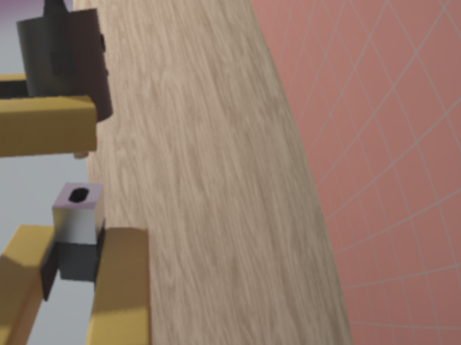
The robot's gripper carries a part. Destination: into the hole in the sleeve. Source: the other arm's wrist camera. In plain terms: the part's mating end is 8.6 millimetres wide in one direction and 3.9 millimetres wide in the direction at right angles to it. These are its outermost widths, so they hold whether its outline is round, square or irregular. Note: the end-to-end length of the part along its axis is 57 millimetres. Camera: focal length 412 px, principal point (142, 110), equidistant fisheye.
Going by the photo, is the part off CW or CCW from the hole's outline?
It's off 14.1° CCW.
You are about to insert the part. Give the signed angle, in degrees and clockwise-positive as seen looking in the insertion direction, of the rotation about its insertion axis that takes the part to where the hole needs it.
+14.1°
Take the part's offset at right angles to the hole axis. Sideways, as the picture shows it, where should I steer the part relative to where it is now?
Further left
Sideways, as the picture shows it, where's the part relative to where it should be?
Too far right
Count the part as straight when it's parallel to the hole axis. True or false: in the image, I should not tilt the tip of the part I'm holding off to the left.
False
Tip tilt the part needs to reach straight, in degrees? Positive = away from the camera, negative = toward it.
+1.9°
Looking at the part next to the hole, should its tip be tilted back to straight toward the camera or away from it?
Its tip should be tilted back away from the camera.
